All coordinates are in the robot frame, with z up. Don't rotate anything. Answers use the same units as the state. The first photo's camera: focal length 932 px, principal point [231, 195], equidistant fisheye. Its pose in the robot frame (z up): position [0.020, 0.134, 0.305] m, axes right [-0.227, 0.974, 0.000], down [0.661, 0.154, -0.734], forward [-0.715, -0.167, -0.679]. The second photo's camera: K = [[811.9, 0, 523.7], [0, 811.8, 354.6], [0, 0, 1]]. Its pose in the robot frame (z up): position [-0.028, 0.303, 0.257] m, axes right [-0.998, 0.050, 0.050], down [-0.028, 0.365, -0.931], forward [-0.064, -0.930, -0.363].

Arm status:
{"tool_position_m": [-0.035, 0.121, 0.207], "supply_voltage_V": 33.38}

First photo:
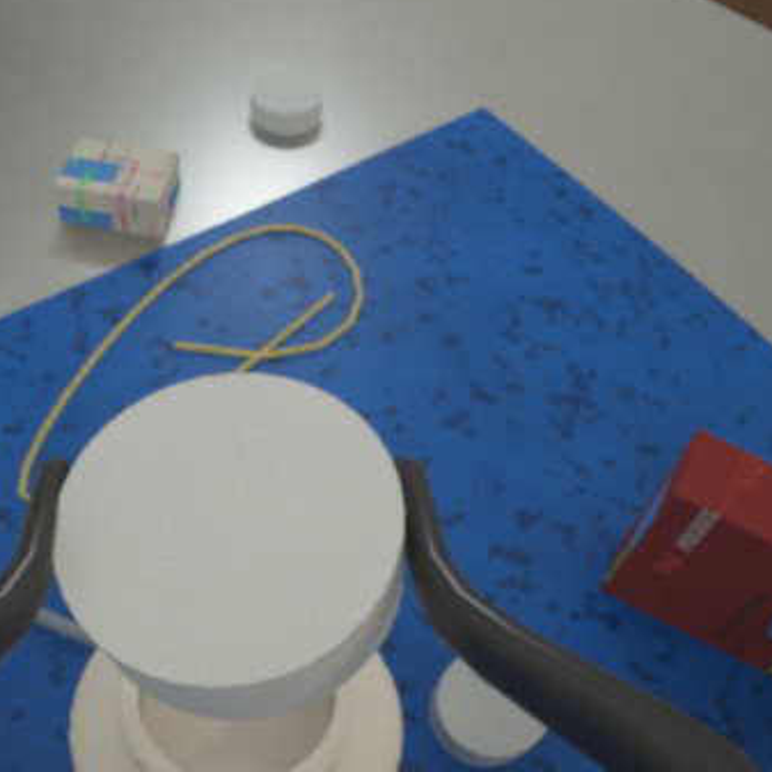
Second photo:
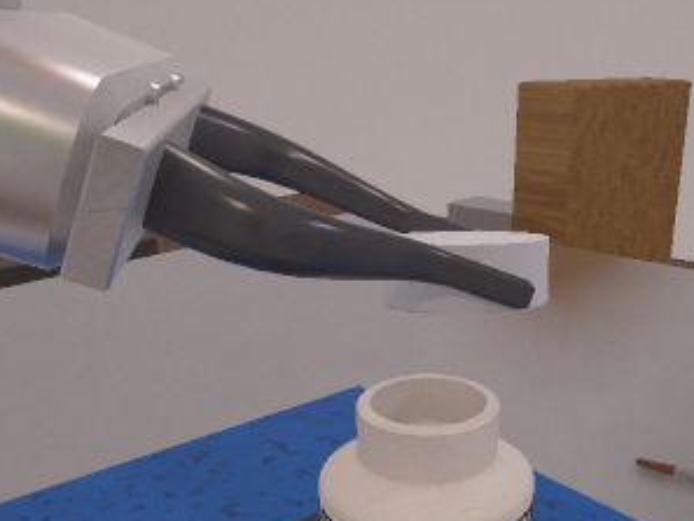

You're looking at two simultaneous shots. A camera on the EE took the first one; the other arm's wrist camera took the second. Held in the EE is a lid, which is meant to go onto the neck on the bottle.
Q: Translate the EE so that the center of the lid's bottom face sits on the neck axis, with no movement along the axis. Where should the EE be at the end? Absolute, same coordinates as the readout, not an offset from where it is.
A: [-0.027, 0.122, 0.207]

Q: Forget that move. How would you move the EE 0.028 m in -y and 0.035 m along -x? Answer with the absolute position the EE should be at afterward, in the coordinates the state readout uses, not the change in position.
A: [-0.070, 0.093, 0.207]
